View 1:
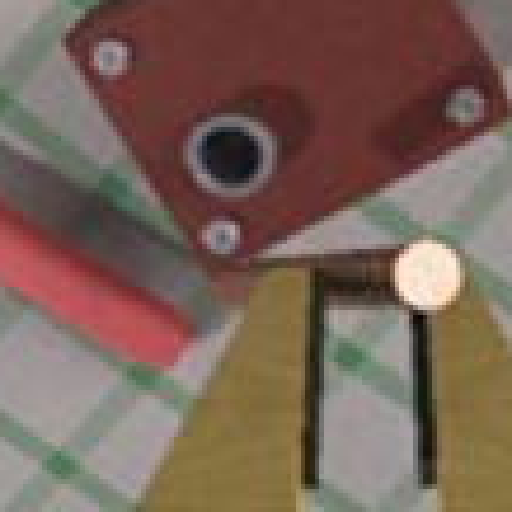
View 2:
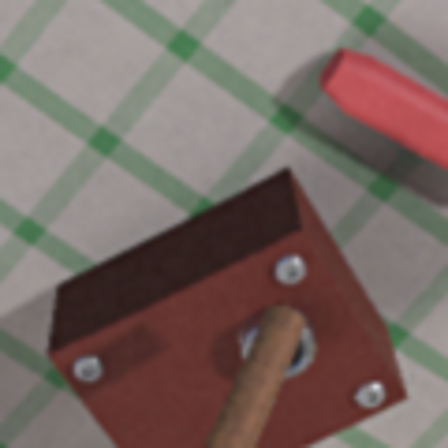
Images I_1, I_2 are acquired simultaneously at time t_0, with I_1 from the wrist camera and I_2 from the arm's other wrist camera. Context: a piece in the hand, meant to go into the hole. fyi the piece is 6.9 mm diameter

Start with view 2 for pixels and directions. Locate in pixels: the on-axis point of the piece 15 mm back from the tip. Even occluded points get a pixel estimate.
(253, 391)

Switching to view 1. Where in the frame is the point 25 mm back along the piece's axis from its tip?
(291, 282)

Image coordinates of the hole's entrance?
(229, 157)

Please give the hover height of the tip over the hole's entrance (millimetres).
13.6

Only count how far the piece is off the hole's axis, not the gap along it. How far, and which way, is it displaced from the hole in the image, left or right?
4.1 mm right

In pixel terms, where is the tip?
(228, 284)

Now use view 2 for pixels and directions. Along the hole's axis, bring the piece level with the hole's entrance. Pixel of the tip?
(278, 278)

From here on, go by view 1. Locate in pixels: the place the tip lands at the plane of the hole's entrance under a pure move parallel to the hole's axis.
(235, 251)

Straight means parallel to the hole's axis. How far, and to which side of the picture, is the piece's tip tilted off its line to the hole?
17° to the left

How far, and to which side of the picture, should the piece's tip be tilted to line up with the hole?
17° to the right

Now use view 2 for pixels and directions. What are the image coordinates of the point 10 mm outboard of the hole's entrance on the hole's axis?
(283, 382)

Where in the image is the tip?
(285, 319)

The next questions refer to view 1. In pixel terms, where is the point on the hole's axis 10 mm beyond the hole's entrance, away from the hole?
(224, 177)

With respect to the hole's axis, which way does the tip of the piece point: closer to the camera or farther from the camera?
farther

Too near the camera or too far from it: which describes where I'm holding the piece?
Too far from it.

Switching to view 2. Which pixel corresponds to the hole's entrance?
(279, 351)

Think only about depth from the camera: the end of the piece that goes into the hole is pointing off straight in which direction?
Toward the camera
